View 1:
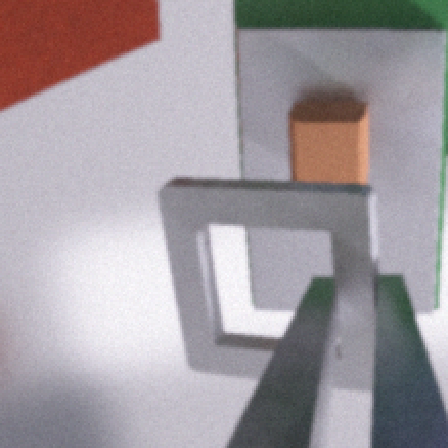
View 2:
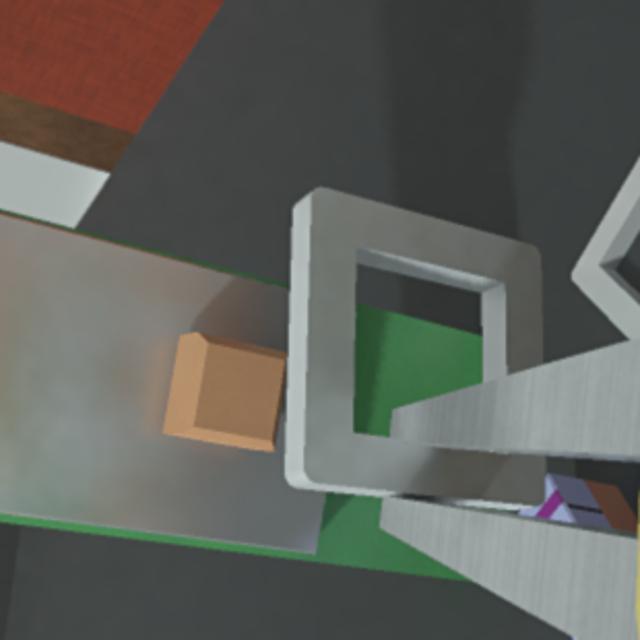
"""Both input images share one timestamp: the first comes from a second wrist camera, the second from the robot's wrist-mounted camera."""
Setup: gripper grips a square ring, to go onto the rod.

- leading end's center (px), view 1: (277, 279)
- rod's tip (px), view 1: (327, 153)
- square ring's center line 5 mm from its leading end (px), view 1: (268, 291)
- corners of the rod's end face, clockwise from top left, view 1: (294, 122), (358, 123), (358, 183), (296, 182)
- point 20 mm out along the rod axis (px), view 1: (320, 181)
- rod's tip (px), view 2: (240, 392)
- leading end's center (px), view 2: (411, 361)
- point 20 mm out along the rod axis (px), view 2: (277, 391)
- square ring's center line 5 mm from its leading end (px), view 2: (431, 353)
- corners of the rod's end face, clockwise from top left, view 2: (208, 342), (285, 360), (271, 441), (193, 426)
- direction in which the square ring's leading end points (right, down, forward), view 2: [-0.50, 0.16, 0.85]
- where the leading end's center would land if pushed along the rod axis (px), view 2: (241, 375)
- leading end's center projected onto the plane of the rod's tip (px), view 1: (313, 154)
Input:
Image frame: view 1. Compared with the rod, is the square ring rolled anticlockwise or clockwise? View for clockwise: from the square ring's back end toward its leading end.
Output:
anticlockwise
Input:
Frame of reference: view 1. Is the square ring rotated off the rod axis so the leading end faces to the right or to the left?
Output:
right
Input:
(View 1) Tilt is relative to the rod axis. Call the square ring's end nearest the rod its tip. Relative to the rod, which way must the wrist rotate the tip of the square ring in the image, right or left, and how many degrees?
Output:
Left, 11.3 degrees
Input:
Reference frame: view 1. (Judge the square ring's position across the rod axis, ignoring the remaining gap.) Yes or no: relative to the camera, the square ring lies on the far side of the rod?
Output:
Yes
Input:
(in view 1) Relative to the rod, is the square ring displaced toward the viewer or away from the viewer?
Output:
Away from the viewer
